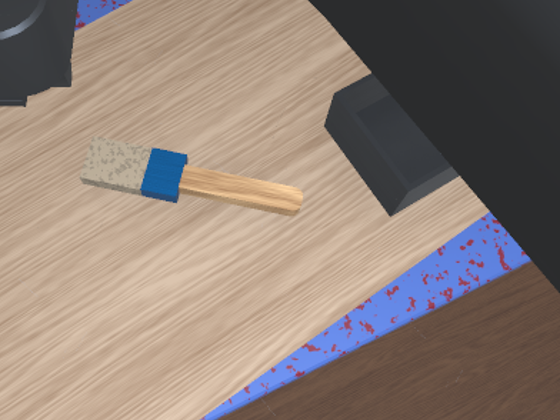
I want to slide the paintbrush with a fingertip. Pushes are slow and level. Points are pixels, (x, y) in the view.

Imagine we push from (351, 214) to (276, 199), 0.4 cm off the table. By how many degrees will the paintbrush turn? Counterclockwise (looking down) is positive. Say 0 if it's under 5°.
0
